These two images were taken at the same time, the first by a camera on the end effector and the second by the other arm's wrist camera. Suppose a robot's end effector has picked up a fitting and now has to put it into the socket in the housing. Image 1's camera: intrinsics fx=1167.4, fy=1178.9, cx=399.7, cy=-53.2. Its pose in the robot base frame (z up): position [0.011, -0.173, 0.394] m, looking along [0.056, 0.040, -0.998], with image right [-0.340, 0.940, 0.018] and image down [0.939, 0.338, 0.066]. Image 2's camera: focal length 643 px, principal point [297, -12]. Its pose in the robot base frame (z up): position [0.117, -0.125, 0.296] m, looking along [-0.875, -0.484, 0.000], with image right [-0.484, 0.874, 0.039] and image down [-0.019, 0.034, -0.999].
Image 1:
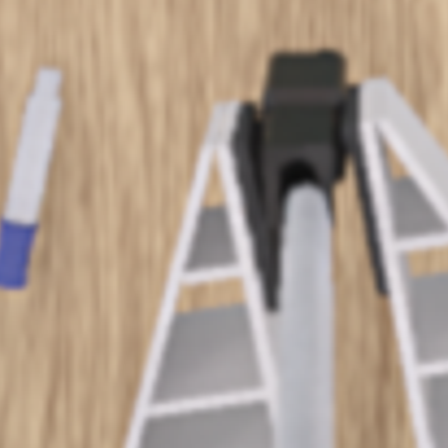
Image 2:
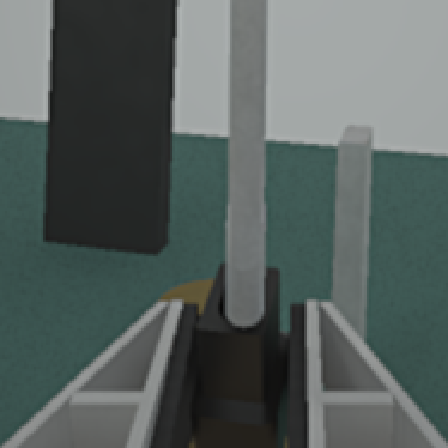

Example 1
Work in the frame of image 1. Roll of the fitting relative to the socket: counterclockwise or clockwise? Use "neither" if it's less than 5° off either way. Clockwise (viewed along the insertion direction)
Counterclockwise
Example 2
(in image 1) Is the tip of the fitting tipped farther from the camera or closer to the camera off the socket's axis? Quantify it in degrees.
1° farther
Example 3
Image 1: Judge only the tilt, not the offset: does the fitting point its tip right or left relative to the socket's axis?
Left
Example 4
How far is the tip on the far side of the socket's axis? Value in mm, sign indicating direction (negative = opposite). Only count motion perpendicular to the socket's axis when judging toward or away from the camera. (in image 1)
2.4
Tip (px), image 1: [309, 213]
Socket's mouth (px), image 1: [298, 187]
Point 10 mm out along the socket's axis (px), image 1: [293, 237]
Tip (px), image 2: [245, 303]
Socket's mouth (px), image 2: [240, 296]
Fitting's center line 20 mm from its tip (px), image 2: [247, 155]
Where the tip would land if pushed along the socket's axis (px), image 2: [245, 313]
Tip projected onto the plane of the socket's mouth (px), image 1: [310, 206]
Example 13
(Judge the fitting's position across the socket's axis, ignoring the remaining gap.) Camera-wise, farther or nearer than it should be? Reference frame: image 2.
Nearer
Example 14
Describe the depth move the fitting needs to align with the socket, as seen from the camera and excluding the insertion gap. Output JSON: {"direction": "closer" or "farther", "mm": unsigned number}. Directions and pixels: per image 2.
{"direction": "farther", "mm": 2.8}
